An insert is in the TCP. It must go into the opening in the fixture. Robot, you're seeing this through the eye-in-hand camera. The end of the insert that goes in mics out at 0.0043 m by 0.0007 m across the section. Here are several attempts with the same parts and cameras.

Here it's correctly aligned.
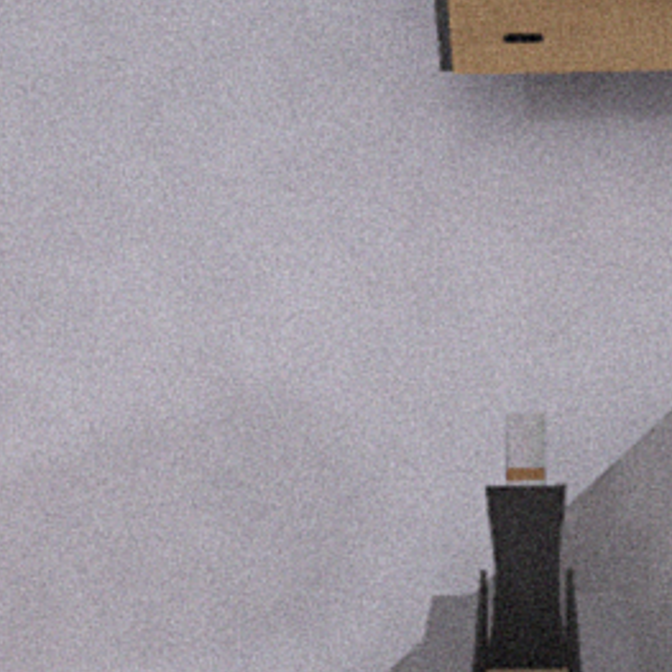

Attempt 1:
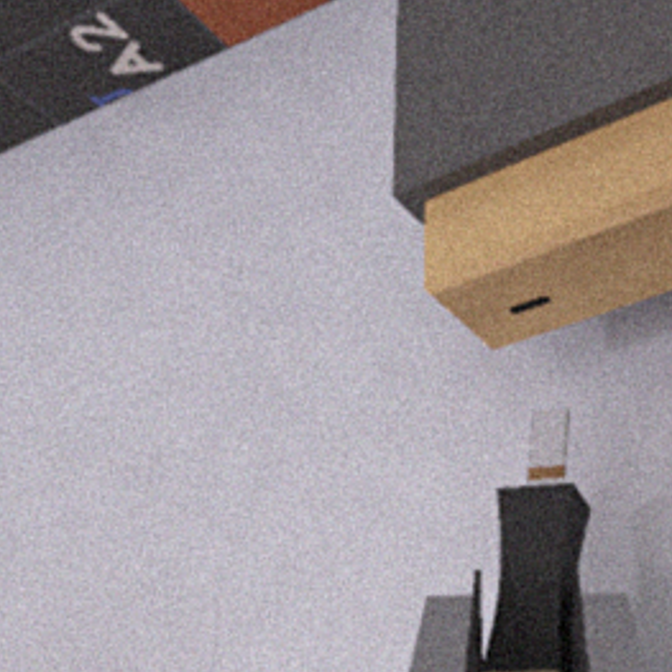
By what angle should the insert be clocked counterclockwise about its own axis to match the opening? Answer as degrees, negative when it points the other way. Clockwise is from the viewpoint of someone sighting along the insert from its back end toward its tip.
12

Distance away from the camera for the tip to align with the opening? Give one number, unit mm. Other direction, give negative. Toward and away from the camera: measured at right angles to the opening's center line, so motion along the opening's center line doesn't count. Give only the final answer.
-3.7

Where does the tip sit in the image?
[551, 410]

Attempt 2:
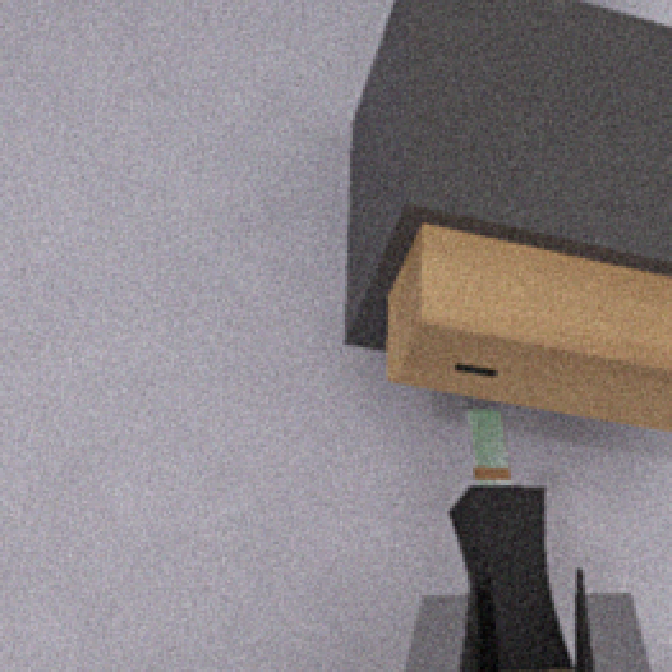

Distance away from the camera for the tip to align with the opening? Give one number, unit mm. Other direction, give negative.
2.3

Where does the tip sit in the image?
[482, 411]

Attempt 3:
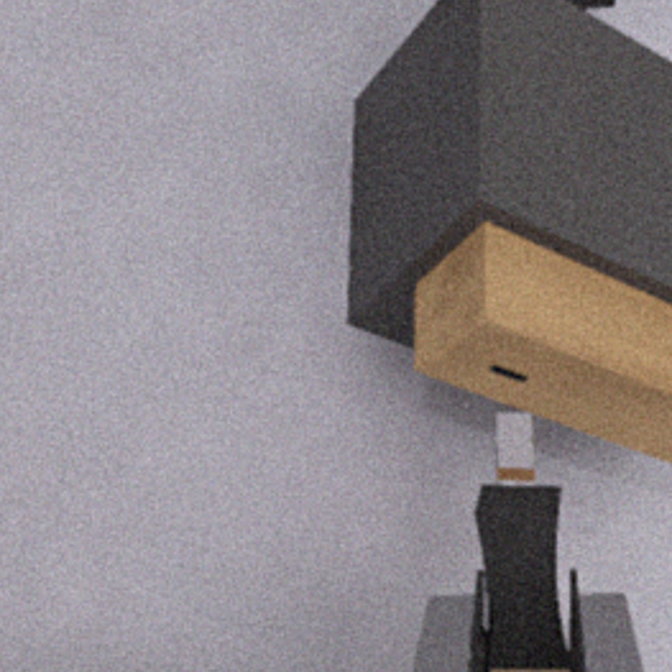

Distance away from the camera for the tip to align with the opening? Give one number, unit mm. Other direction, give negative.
2.4

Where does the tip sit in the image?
[513, 414]

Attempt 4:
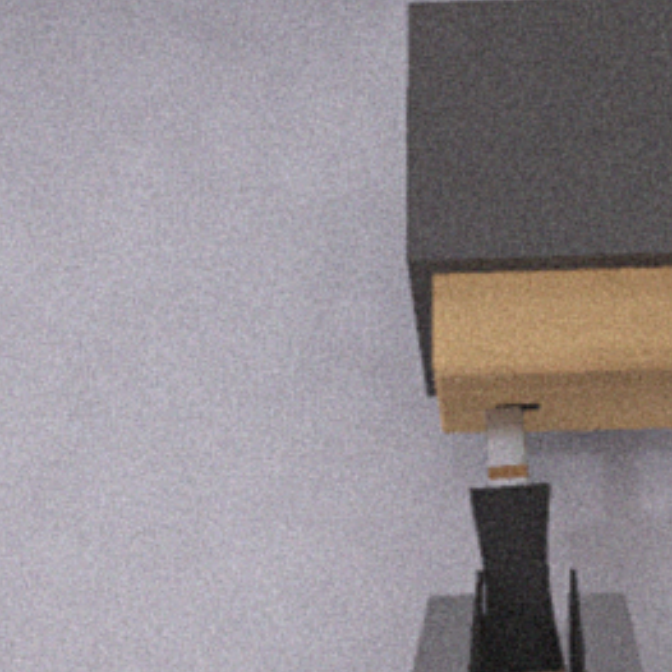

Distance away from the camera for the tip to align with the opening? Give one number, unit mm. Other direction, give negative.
0.3

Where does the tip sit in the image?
[503, 408]

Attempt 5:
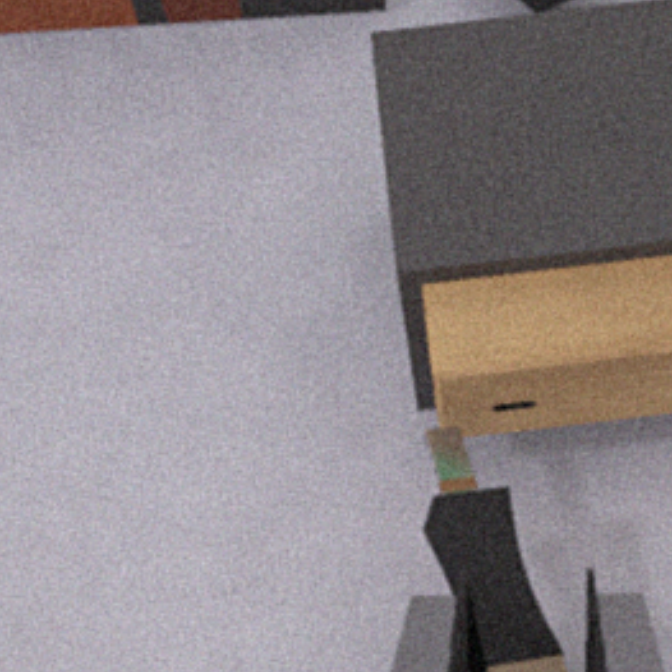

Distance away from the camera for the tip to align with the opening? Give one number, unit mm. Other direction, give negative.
0.8

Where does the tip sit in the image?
[440, 429]

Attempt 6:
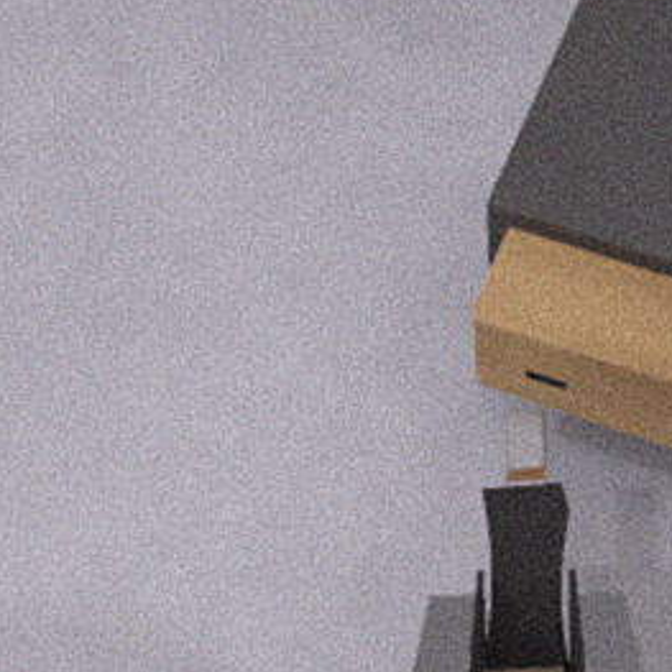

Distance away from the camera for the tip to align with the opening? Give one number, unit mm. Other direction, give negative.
-1.3

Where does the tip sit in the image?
[525, 414]

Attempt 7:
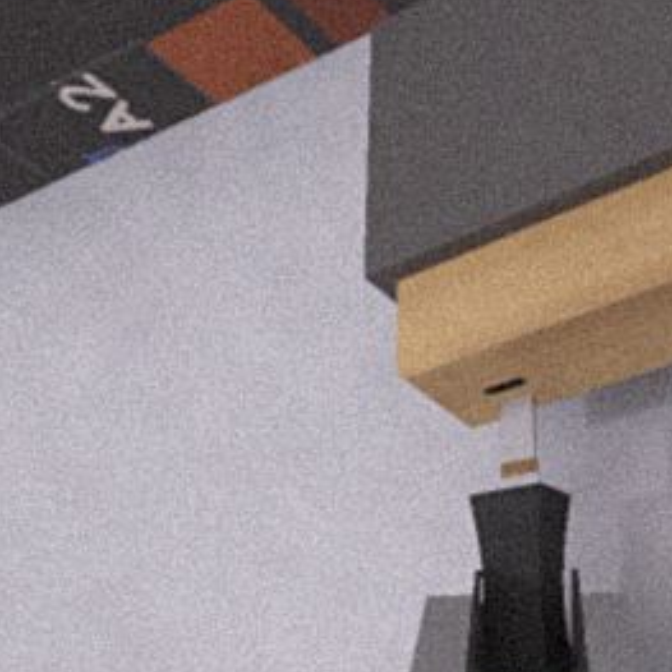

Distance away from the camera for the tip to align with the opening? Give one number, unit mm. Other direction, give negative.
-0.3

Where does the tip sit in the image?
[516, 398]
